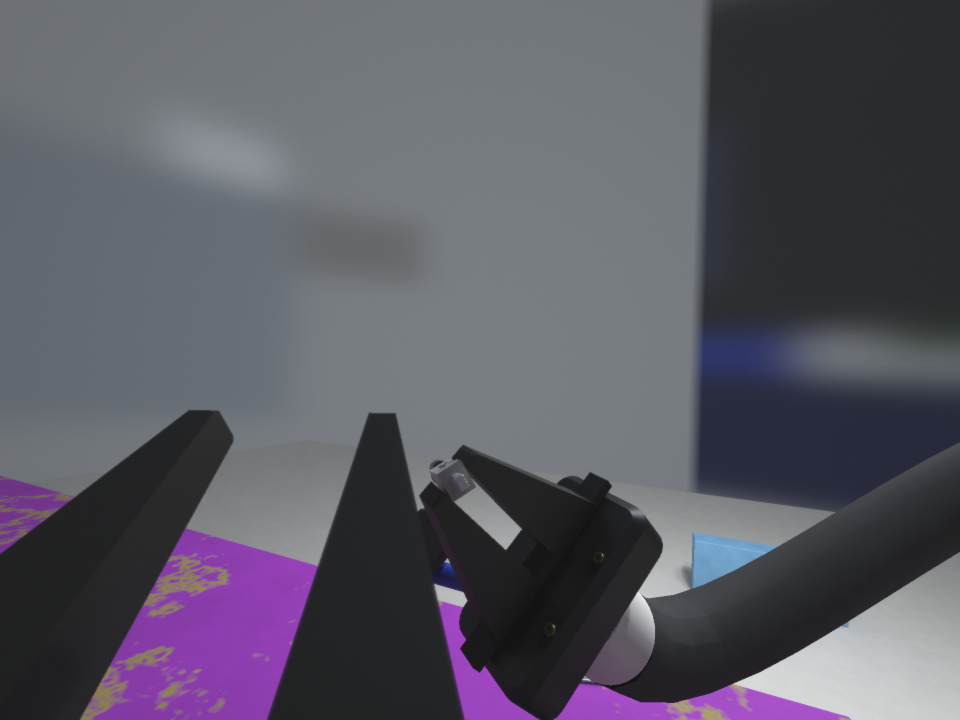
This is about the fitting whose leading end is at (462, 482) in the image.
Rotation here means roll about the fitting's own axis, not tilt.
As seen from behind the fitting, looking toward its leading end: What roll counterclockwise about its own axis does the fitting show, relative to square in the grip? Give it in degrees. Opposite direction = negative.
17
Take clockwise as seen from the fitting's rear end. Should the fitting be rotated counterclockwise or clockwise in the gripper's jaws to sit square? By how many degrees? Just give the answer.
clockwise, 17 deg
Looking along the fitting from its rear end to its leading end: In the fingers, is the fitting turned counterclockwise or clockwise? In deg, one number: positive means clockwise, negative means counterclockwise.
-17
